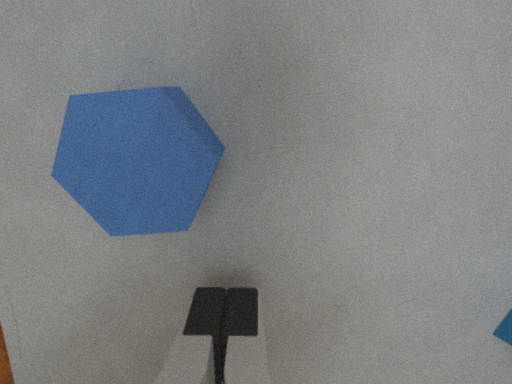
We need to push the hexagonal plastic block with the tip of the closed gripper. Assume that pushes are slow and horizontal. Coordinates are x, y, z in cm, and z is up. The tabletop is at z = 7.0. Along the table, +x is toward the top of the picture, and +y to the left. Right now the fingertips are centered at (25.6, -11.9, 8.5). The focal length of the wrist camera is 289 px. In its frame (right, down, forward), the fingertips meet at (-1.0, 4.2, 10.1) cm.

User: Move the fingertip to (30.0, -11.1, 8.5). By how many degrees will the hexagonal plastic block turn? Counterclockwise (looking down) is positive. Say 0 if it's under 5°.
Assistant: 20
